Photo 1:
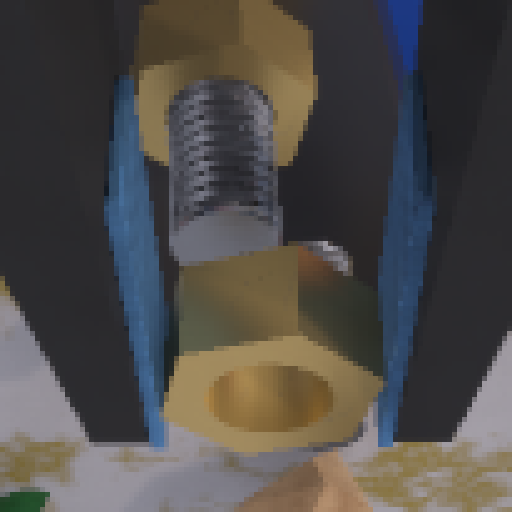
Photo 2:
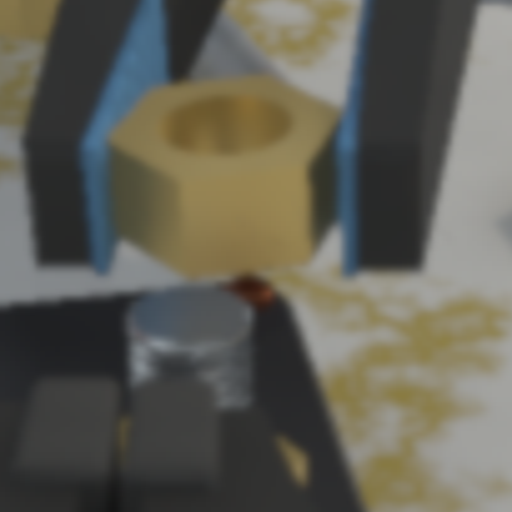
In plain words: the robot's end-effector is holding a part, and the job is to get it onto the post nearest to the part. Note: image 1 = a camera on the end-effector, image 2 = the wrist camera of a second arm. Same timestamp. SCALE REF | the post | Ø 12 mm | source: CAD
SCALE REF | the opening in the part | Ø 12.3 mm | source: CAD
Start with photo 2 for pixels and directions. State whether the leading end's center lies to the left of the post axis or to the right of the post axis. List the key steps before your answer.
Leading end at (232, 222), post at (189, 314)
Gap along the axis ≈ 9.4 mm
Pushed straight on, it lands at (233, 309)
Its miss has a component of 44.3 px to the right
Scale that way ≈ 10.56 px/mm
Offset = 44.3 / 10.56 = 4.2 mm
Answer: right
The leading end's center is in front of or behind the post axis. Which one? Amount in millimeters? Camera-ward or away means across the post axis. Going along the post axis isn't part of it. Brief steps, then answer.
Photo 2: leading end at (232, 222), post at (189, 314)
Photo 1: leading end at (269, 310), post at (225, 245)
Let g be the gap along the axis, d the offset away from photo 2's camera, and s the offset to the right in photo 2
s ≈ 4.2 mm
In photo 2 it looks 8.3 mm out along the axis: 0.84 g + 0.54 d - 0.01 s = 8.3
In photo 1 it looks 6.5 mm out along the axis: 0.78 g - 0.62 d - 0.1 s = 6.5
Solving: g = 9.5 mm, d = 0.7 mm
Answer: behind, 0.7 mm
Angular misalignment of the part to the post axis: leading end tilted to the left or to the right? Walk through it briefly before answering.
Leading end at (232, 222)
10 mm back along its center line: (225, 126)
If it were straight, that would be at (230, 126)
The difference has a component of 4.8 px to the left
At about 11.05 px/mm, that's 4.8 / 11.05 = 0.4 mm
Its rear end leans asin(0.4 / 10) = 2° that way, so its leading end points to the right
Answer: right
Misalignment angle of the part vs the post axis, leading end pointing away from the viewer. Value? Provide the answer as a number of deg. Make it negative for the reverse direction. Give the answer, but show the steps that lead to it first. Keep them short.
If it were straight, the part would be seen about 60° from end-on
It's seen about 61° from end-on
Its rear end leans 61 - 60 = 1° away from the viewer, so its leading end points toward the viewer
Answer: -1
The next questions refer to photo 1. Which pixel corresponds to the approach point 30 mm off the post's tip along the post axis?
(235, 508)
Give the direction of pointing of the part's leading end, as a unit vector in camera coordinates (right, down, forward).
[0.01, -0.86, 0.51]
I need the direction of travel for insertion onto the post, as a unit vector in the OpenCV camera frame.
[-0.04, -0.86, 0.51]
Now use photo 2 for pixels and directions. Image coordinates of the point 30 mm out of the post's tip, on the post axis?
(181, 24)
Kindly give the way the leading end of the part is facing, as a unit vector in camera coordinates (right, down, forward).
[0.06, 0.89, 0.45]
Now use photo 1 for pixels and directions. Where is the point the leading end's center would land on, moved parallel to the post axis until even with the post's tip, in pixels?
(264, 235)
